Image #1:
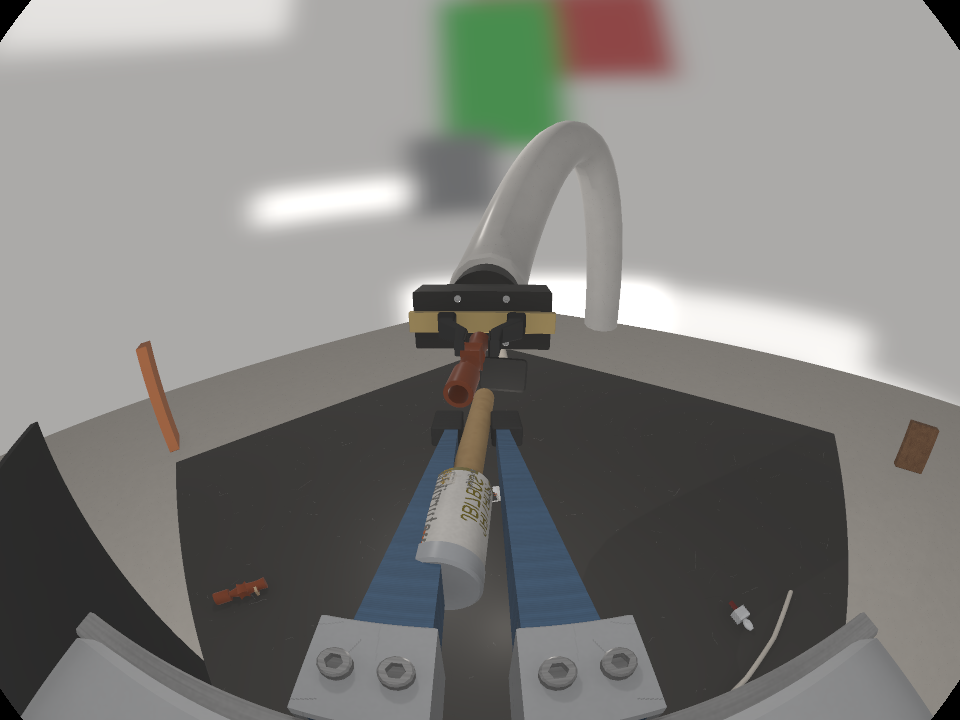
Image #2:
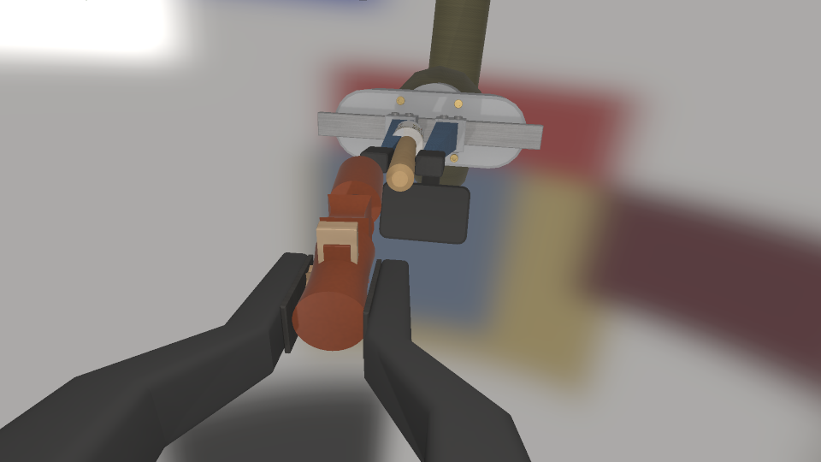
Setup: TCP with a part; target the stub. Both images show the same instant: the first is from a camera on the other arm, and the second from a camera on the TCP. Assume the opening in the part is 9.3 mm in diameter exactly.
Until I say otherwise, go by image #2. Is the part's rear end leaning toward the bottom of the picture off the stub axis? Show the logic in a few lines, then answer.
Leading end at [360, 177]
50 mm back along its center line: [341, 270]
If it were straight, that would be at [326, 234]
The difference has a component of 36.9 px toward the bottom of the picture
At about 4.75 px/mm, that's 36.9 / 4.75 = 7.8 mm
Its rear end leans asin(7.8 / 50) = 9° that way, so its leading end points toward the top of the picture
=> yes
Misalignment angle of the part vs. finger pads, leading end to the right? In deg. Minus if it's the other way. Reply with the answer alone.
-5
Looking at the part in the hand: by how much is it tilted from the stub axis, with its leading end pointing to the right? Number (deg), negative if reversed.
-3
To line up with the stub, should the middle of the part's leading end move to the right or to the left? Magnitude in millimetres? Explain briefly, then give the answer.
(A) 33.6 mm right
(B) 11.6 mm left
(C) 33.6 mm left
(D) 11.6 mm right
Leading end at [360, 177], stub at [399, 179]
Gap along the axis ≈ 1.3 mm
Pushed straight on, it lands at [361, 176]
Its miss has a component of 38.5 px to the left
Scale that way ≈ 3.31 px/mm
Offset = 38.5 / 3.31 = 11.6 mm
=> D
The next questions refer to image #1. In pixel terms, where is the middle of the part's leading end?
[458, 394]
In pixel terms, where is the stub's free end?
[484, 396]
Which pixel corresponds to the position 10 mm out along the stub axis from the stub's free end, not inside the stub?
[486, 388]
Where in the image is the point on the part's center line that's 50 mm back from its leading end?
[475, 351]
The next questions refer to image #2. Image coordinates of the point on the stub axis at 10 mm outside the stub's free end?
[398, 187]
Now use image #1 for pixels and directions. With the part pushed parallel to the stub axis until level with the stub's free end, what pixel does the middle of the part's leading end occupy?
[457, 395]
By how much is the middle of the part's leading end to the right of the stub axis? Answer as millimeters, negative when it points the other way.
-11.1
